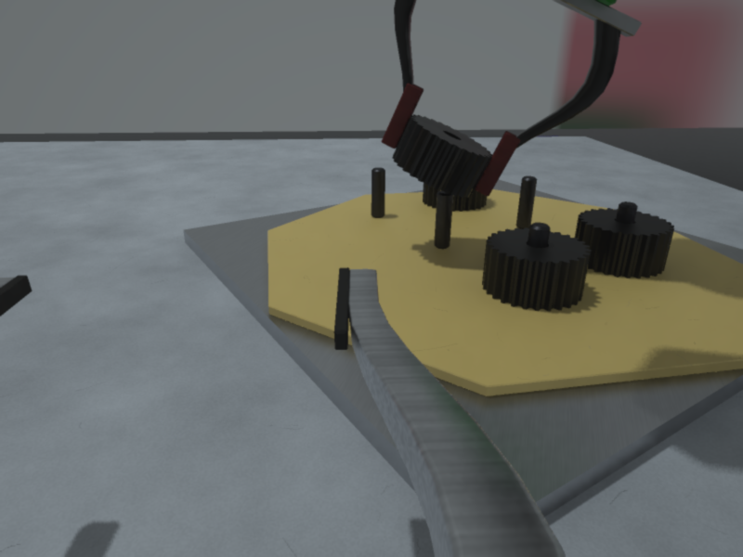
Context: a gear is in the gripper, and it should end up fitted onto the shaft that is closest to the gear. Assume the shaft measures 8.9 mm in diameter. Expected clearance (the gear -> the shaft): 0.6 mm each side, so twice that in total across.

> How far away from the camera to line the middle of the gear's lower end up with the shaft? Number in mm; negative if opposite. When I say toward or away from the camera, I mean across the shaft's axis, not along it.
8
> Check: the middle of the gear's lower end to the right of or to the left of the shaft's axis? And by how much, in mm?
Left, 8 mm
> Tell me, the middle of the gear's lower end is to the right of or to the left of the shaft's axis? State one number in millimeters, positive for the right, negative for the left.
-8
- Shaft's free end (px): (445, 191)
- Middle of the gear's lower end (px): (431, 175)
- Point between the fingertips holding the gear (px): (435, 167)
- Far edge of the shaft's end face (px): (445, 190)
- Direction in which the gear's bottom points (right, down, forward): [-0.40, 0.80, 0.44]
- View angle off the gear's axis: 76°
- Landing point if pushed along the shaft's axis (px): (430, 194)
